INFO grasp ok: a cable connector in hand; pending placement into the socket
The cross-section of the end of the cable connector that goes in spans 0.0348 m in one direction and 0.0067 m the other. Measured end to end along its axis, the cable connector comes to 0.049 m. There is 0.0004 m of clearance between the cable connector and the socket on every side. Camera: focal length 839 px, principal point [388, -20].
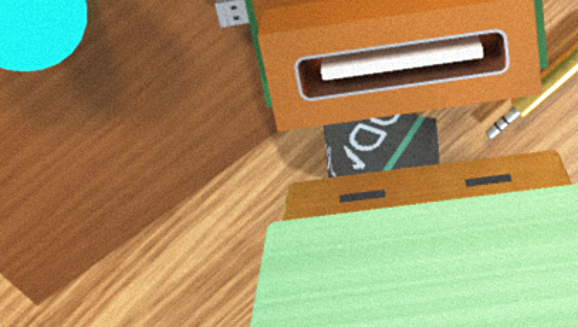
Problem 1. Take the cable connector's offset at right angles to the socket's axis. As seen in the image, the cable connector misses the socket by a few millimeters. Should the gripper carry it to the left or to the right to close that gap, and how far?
To the left, 1.2 mm

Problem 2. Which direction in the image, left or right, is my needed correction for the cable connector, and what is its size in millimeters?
Left, 1.2 mm
